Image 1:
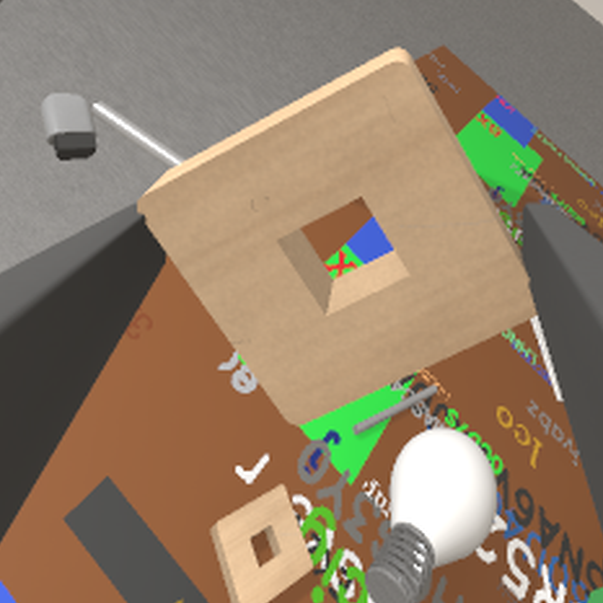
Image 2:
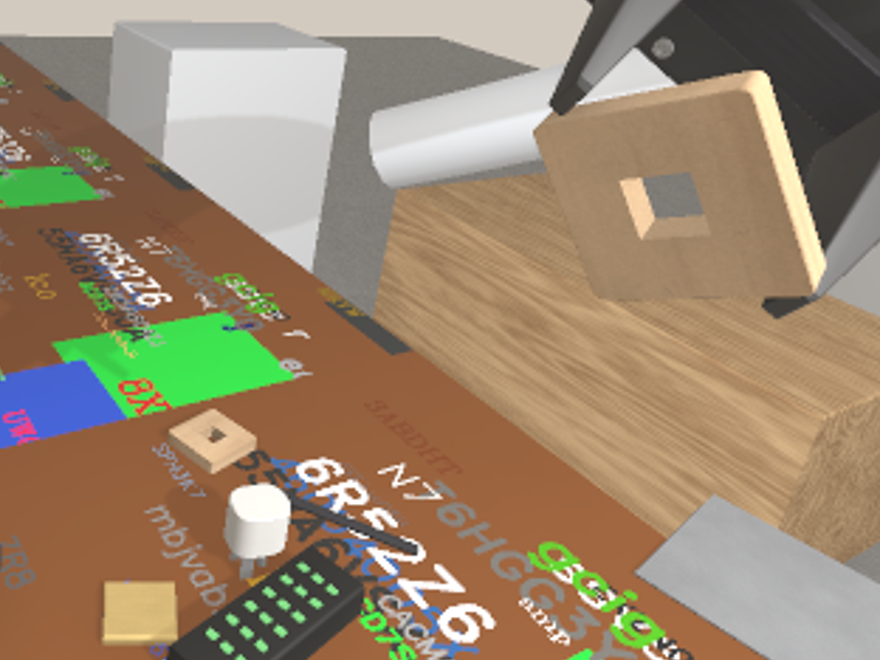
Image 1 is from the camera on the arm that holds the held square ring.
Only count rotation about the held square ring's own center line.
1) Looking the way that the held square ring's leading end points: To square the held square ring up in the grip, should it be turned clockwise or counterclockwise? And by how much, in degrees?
clockwise, 29°
